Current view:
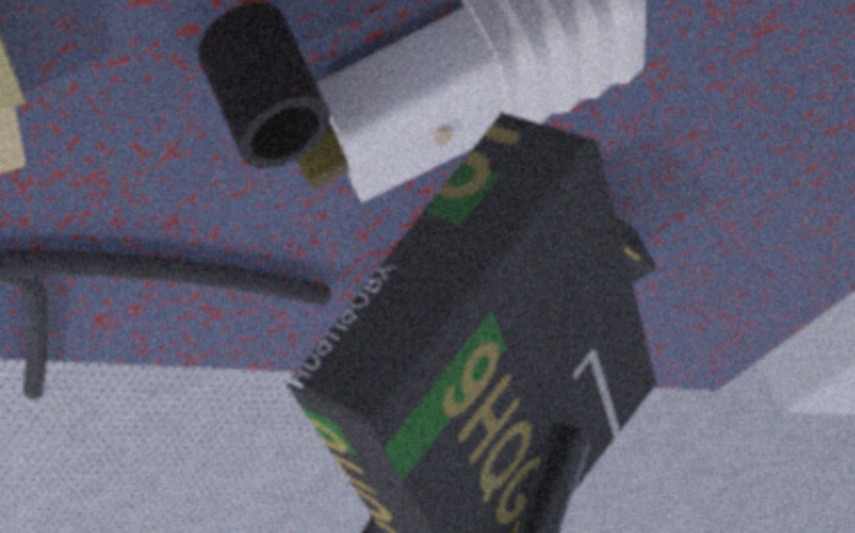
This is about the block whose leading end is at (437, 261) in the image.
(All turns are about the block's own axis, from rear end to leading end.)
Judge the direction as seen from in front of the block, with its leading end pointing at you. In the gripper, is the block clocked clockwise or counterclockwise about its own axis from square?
Clockwise
